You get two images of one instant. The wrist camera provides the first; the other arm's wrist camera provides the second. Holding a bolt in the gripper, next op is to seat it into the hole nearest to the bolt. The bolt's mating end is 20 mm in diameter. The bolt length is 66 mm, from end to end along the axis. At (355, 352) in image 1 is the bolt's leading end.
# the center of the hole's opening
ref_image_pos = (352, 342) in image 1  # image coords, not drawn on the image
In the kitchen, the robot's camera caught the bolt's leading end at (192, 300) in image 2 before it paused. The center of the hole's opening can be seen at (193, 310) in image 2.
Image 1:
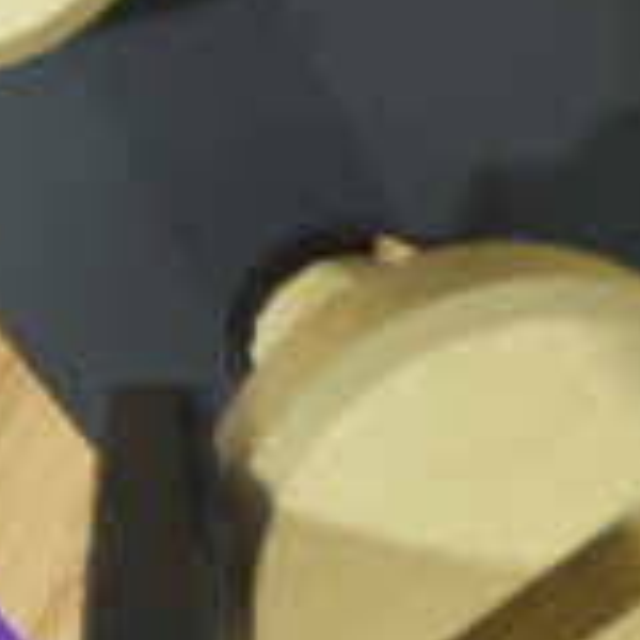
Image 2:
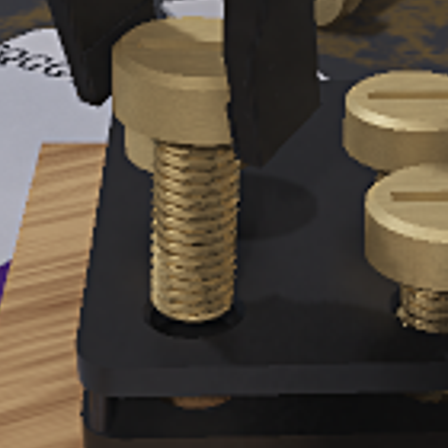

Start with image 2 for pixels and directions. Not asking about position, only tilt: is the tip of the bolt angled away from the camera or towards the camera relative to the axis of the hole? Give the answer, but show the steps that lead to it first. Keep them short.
If it were straight, the bolt would be seen about 59° from end-on
It's seen about 57° from end-on
Its tail end leans 59 - 57 = 2° towards the camera, so its tip points away from the camera
Answer: Away

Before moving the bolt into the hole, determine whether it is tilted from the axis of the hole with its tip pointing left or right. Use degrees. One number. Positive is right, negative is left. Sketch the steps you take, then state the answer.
Tip at (192, 300)
50 mm back along its center line: (198, 112)
If it were straight, that would be at (186, 109)
The difference has a component of 11.2 px right
At about 4.49 px/mm, that's 11.2 / 4.49 = 2.5 mm
Its tail end leans asin(2.5 / 50) = 3° that way, so its tip points left
Answer: -3

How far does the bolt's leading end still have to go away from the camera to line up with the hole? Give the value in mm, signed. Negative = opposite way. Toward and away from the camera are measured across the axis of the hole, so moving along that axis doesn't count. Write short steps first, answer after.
Image 2: tip at (192, 300), hole at (193, 310)
Image 1: tip at (355, 352), hole at (352, 342)
Let g be the gap along the axis, d the offset away from image 2's camera, and s the offset to the right in image 2
s ≈ -0.3 mm
In image 2 it looks 2.3 mm out along the axis: 0.85 g + 0.53 d = 2.3
In image 1 it looks 1.0 mm out along the axis: 0.25 g - 0.95 d - 0.21 s = 1.0
Solving: g = 2.9 mm, d = -0.2 mm
Answer: 0.2

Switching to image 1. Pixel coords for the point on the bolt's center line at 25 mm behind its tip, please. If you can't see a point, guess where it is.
(408, 421)

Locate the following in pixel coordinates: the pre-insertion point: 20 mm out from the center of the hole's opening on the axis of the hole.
(379, 394)

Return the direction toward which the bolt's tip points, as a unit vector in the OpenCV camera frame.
[0.05, -0.17, 0.98]

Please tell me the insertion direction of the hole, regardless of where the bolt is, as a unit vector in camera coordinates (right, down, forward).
[0.11, -0.18, 0.98]

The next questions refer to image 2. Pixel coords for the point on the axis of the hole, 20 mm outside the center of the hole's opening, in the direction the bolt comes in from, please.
(191, 237)

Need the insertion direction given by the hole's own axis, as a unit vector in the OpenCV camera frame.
[-0.01, 0.88, 0.47]

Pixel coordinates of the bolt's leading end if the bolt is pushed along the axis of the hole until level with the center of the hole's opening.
(192, 311)

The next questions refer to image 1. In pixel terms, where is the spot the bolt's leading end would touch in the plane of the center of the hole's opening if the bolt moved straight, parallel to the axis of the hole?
(351, 345)
